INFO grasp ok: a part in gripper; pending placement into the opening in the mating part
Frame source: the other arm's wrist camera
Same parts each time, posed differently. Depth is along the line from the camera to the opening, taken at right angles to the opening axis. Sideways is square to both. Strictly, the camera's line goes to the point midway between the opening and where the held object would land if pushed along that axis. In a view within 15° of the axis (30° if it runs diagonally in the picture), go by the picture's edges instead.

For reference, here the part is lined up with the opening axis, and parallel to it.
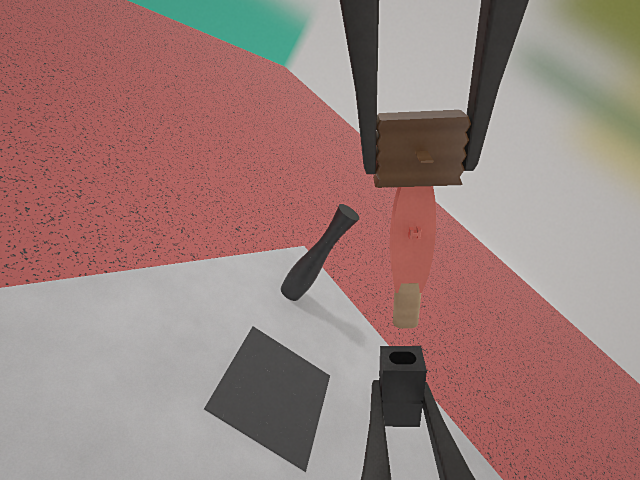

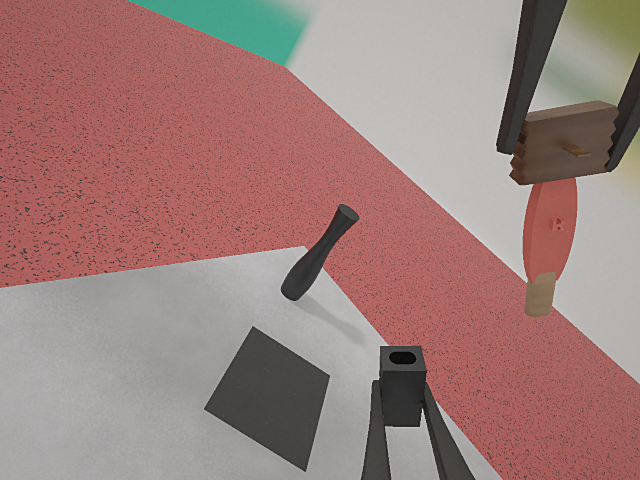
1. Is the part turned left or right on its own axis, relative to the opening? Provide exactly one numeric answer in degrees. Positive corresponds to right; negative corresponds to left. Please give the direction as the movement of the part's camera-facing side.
+2
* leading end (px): [537, 311]

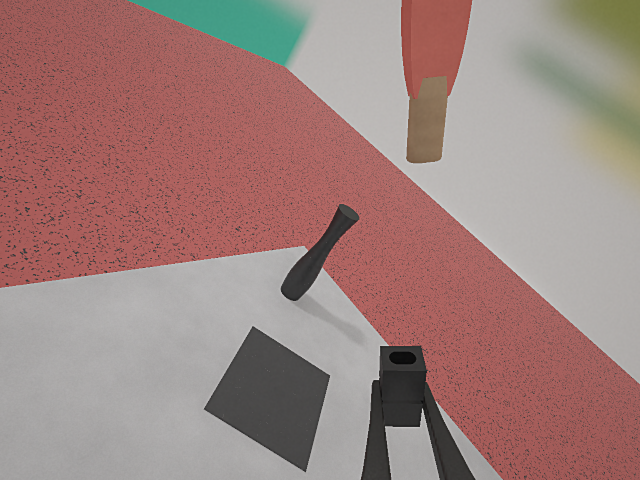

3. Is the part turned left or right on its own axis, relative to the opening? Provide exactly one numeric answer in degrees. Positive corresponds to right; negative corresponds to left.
+12
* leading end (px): [423, 159]

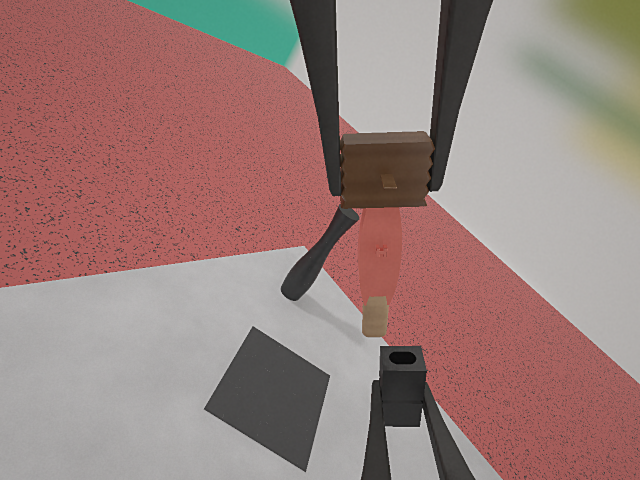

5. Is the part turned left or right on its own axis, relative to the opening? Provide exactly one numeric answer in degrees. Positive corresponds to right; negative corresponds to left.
+2
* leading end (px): [374, 332]

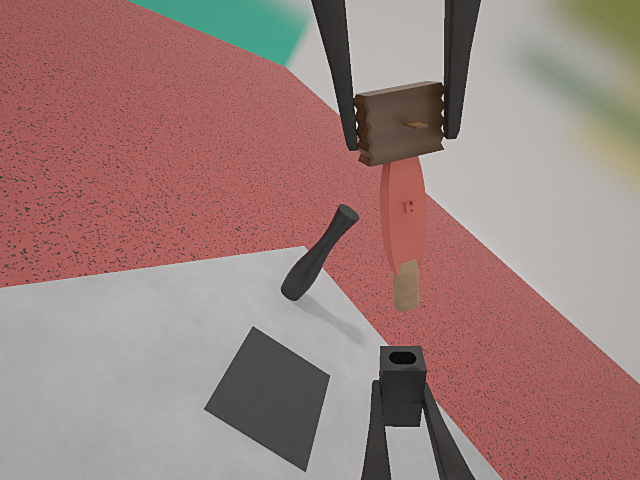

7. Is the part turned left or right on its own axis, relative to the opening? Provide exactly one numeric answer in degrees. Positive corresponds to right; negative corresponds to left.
+22
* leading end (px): [406, 305]

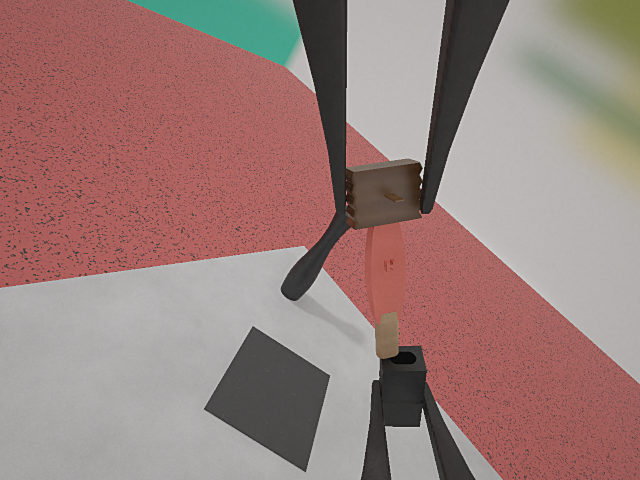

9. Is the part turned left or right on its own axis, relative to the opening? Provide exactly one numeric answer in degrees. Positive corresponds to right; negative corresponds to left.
+19
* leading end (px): [387, 353]

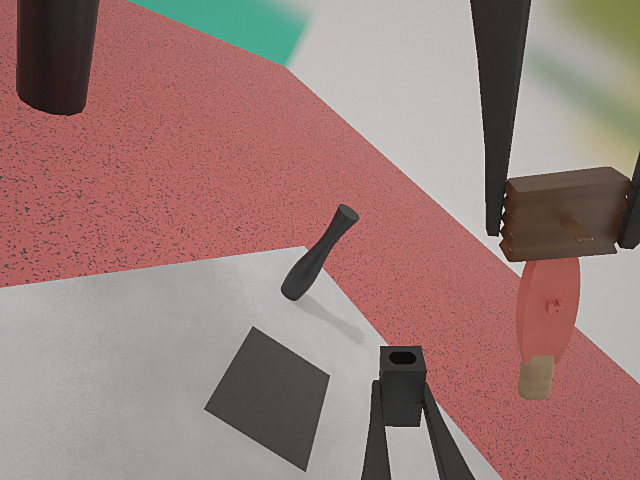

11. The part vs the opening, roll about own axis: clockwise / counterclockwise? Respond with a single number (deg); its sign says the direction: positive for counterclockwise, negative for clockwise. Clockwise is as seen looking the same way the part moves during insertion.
-3
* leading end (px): [533, 393]
